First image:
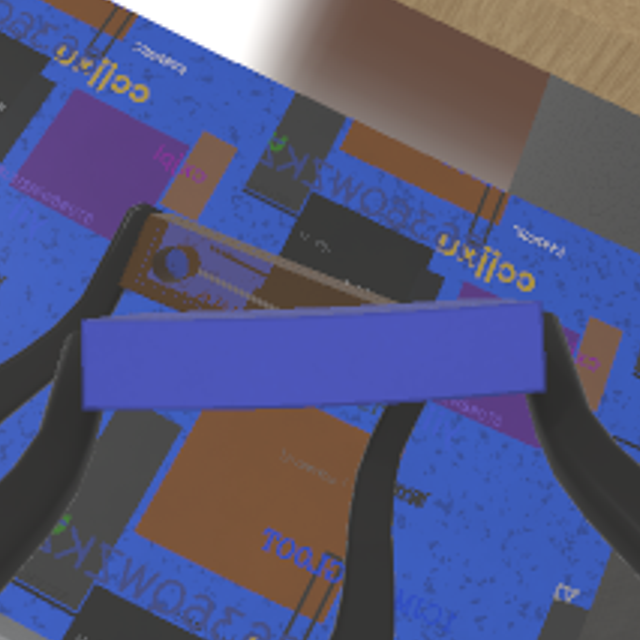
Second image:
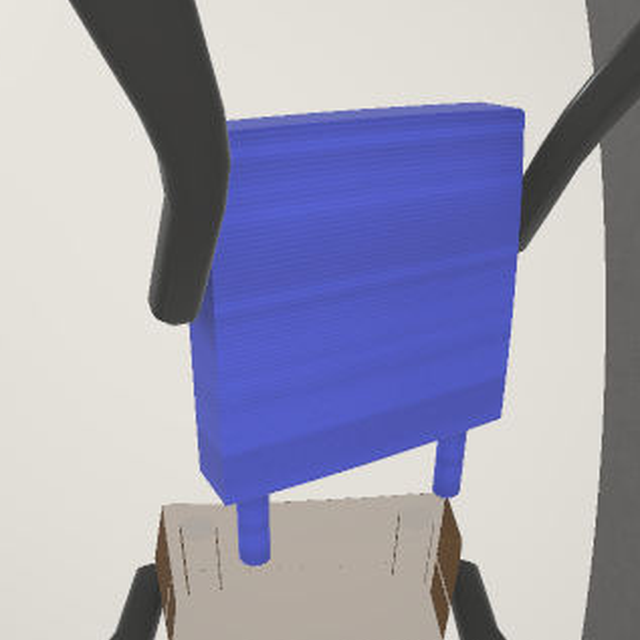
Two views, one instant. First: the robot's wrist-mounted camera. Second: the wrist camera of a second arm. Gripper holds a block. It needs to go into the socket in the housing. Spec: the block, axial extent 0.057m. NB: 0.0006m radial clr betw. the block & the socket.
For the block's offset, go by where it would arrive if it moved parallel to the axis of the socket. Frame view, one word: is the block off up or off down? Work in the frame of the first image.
down
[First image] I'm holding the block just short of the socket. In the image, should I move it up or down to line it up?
up
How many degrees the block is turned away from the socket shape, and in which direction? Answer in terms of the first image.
24° counterclockwise
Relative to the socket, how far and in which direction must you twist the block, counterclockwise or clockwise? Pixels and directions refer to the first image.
Twist it 24° clockwise.
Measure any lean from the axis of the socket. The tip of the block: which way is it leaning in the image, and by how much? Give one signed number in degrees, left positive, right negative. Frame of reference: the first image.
2°
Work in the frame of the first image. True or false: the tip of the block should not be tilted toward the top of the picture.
False
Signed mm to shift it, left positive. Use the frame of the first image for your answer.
5.7 mm
